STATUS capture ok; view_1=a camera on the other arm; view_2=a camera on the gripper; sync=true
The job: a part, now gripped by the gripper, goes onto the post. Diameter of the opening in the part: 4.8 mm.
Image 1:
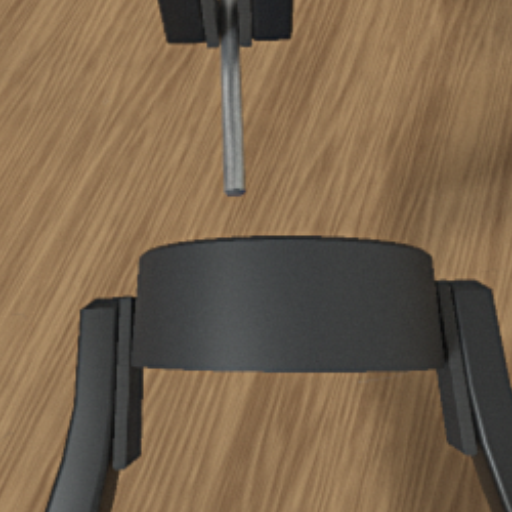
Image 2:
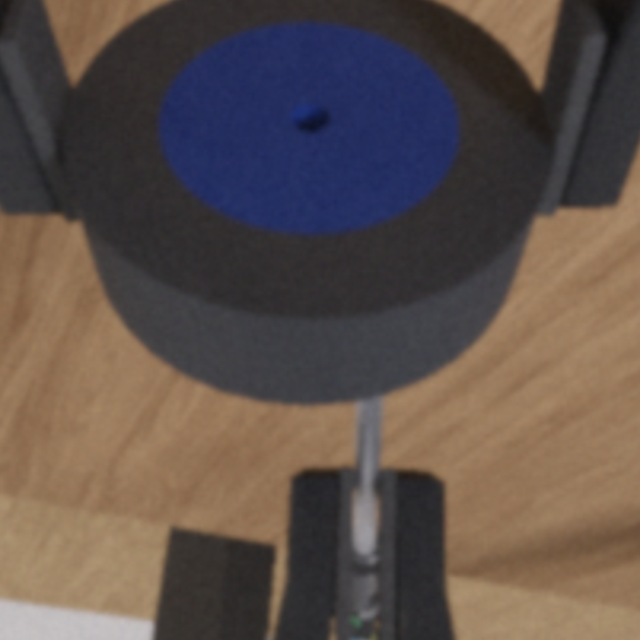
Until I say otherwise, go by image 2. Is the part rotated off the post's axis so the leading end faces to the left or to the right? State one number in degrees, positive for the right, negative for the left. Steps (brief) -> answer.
Leading end at (308,222)
10 mm back along its center line: (309,171)
If it were straight, that would be at (305,171)
The difference has a component of 3.9 px to the right
At about 7.9 px/mm, that's 3.9 / 7.9 = 0.5 mm
Its rear end leans asin(0.5 / 10) = 3° that way, so its leading end points to the left
Final answer: -3
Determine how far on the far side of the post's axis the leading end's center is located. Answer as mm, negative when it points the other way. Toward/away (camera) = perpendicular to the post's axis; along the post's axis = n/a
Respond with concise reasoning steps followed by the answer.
Image 2: leading end at (308,222), post at (370,371)
Image 1: leading end at (283,258), post at (234,195)
Let g be the gap along the axis, d the offset away from image 2's camera, and s the offset to the right in image 2
s ≈ -7.9 mm
In image 2 it looks 19.9 mm out along the axis: 0.51 g + 0.86 d + 0.06 s = 19.9
In image 1 it looks 13.0 mm out along the axis: 0.97 g + 0.23 d + 0.02 s = 13.0
Solving: g = 9.2 mm, d = 18.2 mm
Final answer: 18.2
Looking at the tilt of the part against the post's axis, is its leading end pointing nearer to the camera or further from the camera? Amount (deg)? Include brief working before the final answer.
If it were straight, the part would be seen about 40° from end-on
It's seen about 40° from end-on
Its rear end leans 40 - 40 = 0°
Final answer: 0°
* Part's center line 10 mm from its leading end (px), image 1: (284,311)
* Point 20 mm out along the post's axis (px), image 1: (238,314)
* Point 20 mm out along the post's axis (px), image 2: (373,282)
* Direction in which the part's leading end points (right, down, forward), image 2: [-0.05, 0.58, 0.81]
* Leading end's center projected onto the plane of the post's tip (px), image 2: (311,263)
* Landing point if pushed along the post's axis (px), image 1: (280,213)
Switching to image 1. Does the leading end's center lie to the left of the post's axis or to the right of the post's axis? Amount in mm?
8.7 mm right
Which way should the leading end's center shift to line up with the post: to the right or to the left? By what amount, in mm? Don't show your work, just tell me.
8.7 mm left
